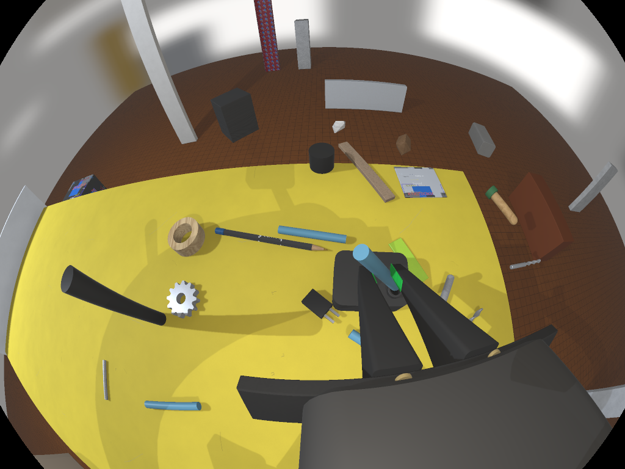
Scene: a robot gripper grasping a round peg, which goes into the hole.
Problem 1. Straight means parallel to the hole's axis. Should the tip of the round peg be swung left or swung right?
It should be swung left.
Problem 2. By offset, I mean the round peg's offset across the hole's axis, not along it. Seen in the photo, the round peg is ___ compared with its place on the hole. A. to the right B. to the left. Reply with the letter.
B
